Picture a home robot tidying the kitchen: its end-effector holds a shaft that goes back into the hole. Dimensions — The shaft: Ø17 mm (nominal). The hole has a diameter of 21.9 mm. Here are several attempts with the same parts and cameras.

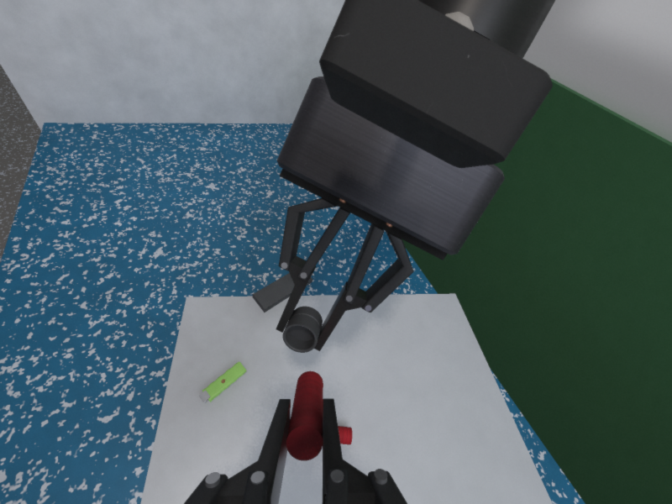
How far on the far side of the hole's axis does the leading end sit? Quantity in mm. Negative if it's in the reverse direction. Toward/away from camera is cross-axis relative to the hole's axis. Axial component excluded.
8.5

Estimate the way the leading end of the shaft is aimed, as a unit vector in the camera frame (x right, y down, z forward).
[-0.03, -0.05, 1.00]

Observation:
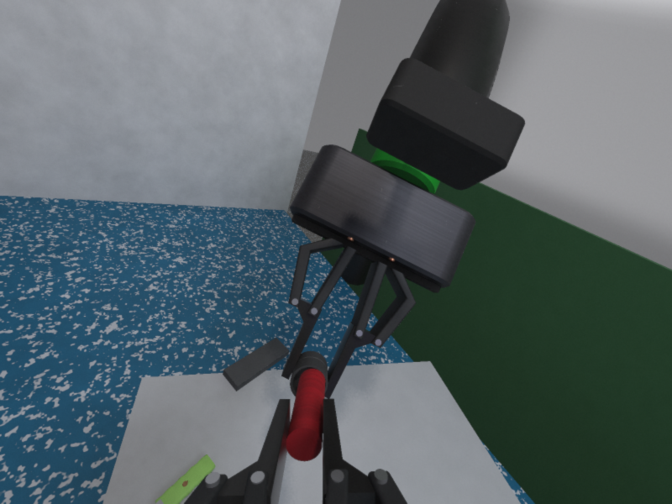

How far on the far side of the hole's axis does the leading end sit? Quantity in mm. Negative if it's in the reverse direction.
-6.0

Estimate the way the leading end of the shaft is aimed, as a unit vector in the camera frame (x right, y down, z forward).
[0.00, -0.10, 1.00]

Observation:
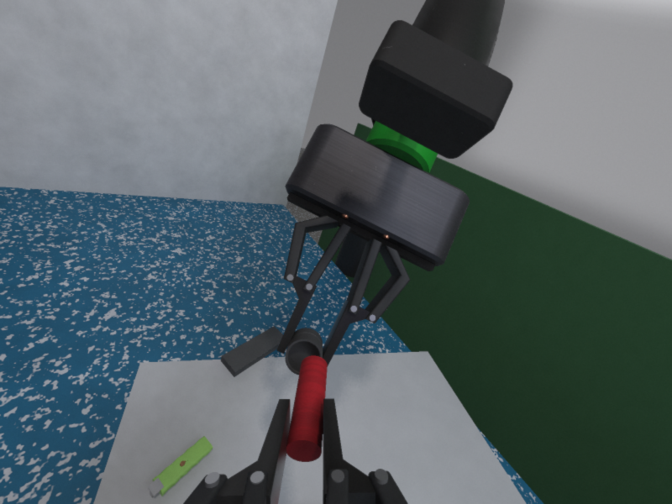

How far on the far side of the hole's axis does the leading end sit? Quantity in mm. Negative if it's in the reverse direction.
-1.1

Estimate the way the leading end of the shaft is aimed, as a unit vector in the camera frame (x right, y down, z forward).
[0.03, -0.40, 0.91]

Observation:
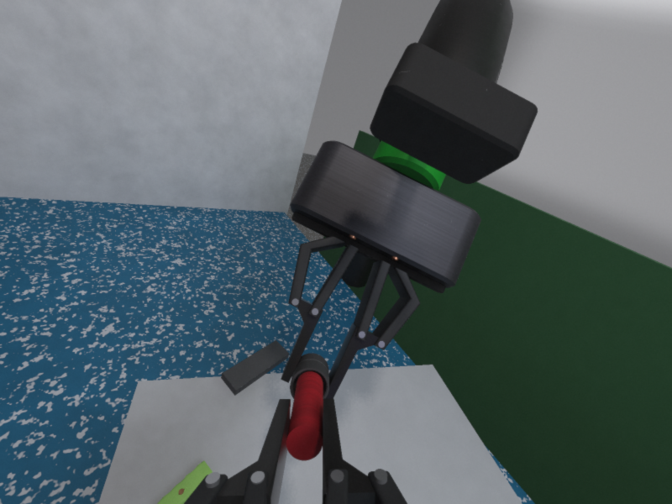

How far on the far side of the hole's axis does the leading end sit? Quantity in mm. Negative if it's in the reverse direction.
-2.0

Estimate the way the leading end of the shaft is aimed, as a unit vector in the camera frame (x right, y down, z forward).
[-0.04, -0.04, 1.00]

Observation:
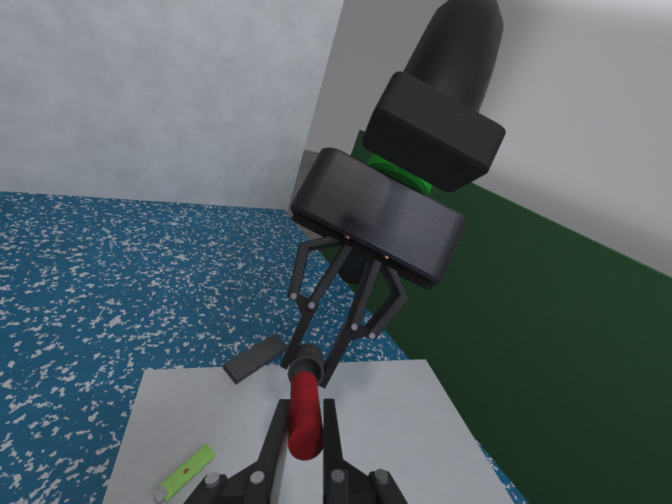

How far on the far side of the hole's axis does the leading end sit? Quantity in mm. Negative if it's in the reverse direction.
-2.6

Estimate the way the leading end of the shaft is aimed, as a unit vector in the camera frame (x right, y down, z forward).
[-0.13, -0.05, 0.99]

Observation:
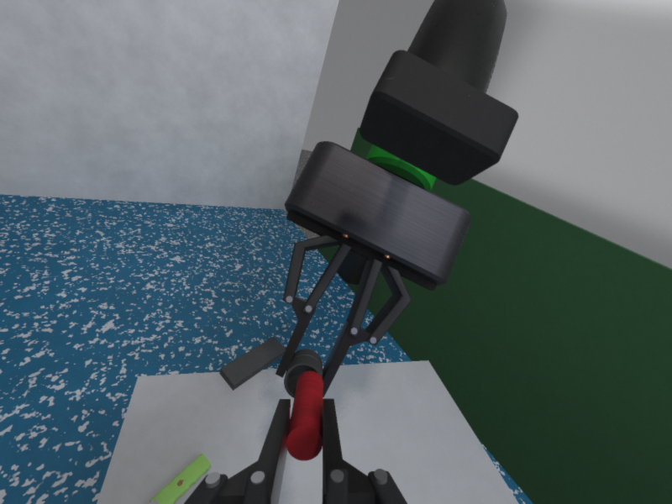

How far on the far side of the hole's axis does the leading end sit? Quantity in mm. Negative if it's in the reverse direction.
-2.5

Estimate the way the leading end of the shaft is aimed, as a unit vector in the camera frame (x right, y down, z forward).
[-0.03, -0.05, 1.00]
